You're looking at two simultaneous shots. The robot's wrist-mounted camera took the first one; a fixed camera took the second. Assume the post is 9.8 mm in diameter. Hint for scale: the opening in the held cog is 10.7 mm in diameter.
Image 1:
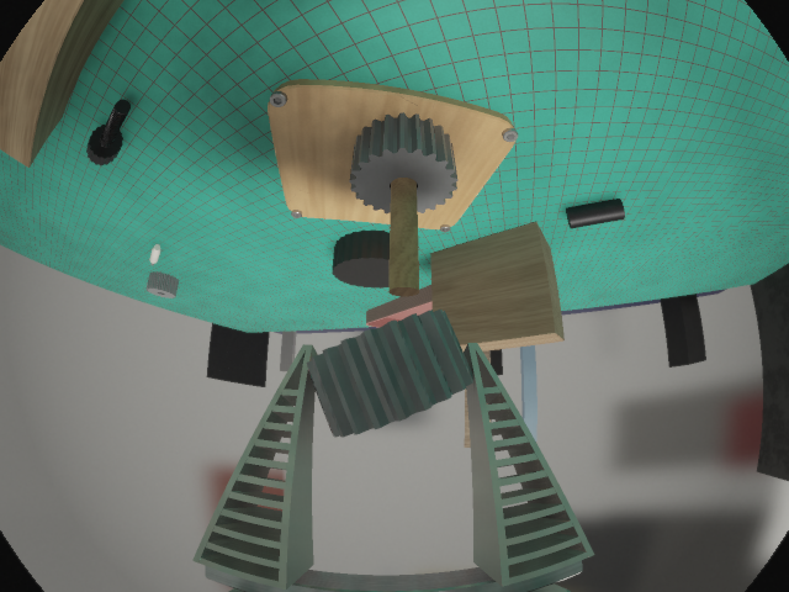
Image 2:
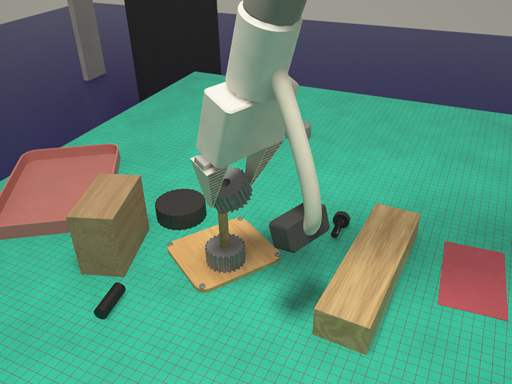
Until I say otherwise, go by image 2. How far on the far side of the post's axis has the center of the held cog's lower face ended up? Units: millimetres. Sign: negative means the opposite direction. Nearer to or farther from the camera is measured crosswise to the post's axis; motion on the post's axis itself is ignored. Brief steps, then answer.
Image 2: leading end at (232, 196), post at (222, 211)
Image 1: leading end at (377, 341), post at (404, 292)
Let g be the gap along the axis, d the offset away from image 2's camera, and s the offset to the right in image 2
s ≈ 10.4 mm
In image 2 it looks 13.4 mm out along the axis: 0.83 g + 0.56 d - 0.01 s = 13.4
In image 1 it looks -7.5 mm across the axis (right is positive): -0.64 d - 0.77 s = -7.5
Solving: g = 16.8 mm, d = -0.8 mm
=> -0.8

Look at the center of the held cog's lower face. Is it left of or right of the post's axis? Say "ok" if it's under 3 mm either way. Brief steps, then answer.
Leading end at (232, 196), post at (222, 211)
Gap along the axis ≈ 16.8 mm
Pushed straight on, it lands at (233, 210)
Its miss has a component of 10.7 px right
Scale that way ≈ 1.02 px/mm
Offset = 10.7 / 1.02 = 10.5 mm
=> Right

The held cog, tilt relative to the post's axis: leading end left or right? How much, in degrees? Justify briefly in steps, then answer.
Leading end at (232, 196)
10 mm back along its center line: (228, 189)
If it were straight, that would be at (231, 187)
The difference has a component of 3.2 px left
At about 1.05 px/mm, that's 3.2 / 1.05 = 3.0 mm
Its back end leans asin(3.0 / 10) = 17° that way, so its leading end points right
=> Right, 17°

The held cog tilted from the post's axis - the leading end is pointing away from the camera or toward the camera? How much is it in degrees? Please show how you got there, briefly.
Leading end at (232, 196)
10 mm back along its center line: (228, 189)
If it were straight, that would be at (231, 187)
The difference has a component of 1.3 px toward the camera
At about 0.55 px/mm, that's 1.3 / 0.55 = 2.4 mm
Its back end leans asin(2.4 / 10) = 14° that way, so its leading end points away from the camera
=> Away, 14°
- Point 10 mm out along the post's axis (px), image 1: (403, 323)
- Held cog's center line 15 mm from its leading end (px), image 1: (397, 391)
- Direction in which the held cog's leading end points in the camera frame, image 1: [-0.37, -0.89, 0.27]
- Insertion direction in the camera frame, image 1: [0.01, -0.96, 0.29]
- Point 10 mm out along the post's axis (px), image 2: (221, 202)
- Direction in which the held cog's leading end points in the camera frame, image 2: [0.31, 0.65, 0.69]
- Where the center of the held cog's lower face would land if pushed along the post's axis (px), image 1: (378, 284)

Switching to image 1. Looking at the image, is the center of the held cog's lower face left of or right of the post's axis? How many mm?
Left, 7.8 mm

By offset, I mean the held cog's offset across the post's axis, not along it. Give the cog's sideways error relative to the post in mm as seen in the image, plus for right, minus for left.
-7.8 mm
